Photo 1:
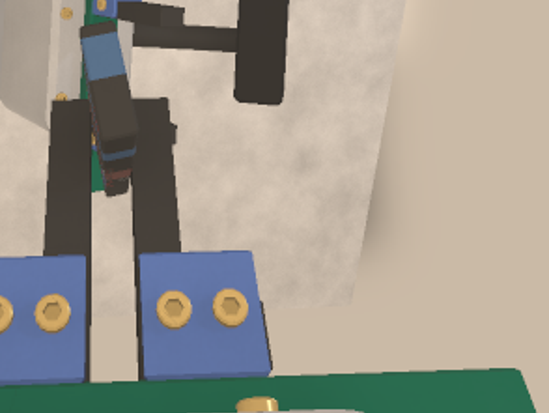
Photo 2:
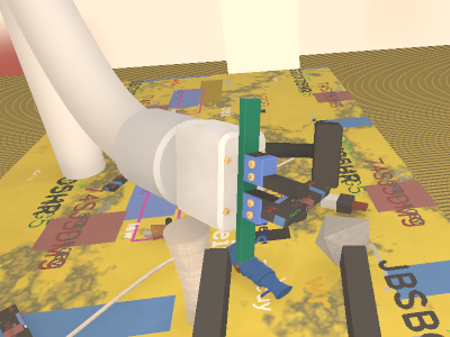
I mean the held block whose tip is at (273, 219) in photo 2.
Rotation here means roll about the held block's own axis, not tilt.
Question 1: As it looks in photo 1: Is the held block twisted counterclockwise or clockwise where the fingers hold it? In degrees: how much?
Counterclockwise, 11°
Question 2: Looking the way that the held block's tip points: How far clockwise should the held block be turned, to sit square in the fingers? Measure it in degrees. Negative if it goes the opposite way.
+11
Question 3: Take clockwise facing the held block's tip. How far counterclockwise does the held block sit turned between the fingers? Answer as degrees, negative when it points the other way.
-11
